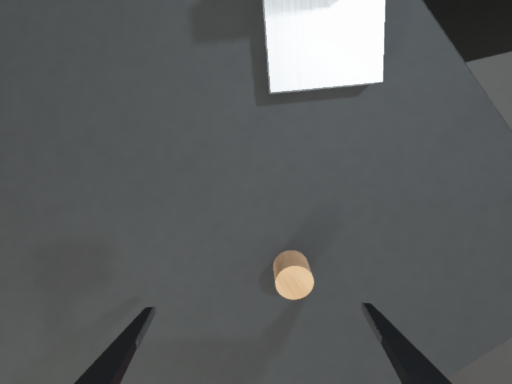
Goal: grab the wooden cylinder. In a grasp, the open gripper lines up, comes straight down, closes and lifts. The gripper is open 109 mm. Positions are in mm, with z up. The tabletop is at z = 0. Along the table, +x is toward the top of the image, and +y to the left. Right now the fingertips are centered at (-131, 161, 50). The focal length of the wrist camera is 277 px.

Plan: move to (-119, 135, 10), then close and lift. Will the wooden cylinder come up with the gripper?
No.
